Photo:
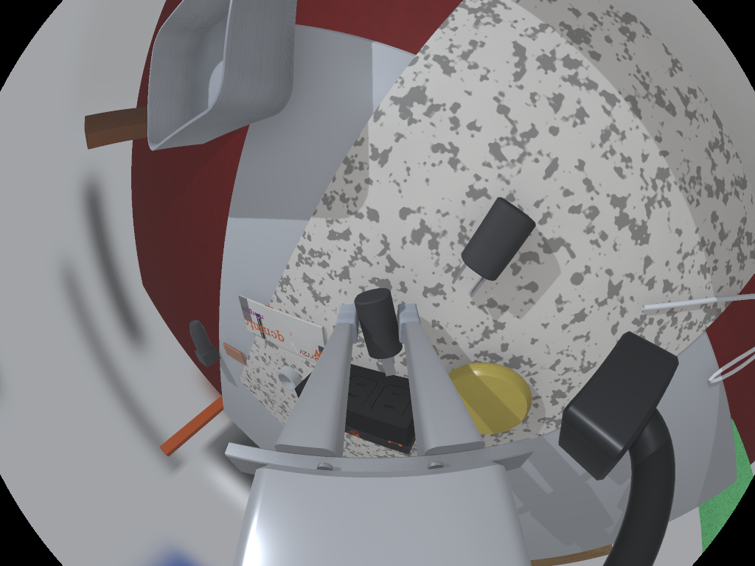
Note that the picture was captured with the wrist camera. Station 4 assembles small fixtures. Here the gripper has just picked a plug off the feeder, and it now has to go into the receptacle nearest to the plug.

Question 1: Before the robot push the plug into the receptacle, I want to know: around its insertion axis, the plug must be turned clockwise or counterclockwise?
Clockwise
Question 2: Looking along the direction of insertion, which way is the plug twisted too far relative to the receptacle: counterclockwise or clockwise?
counterclockwise
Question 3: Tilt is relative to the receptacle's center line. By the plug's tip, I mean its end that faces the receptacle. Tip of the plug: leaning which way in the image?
Right
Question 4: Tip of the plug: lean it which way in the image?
Left
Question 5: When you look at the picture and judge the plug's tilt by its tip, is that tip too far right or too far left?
The tip is too far right.
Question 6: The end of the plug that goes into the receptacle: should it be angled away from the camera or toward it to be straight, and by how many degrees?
Away from the camera, 7°
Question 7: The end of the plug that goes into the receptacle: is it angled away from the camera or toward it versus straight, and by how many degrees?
Toward the camera, 7°
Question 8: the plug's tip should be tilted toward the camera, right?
no
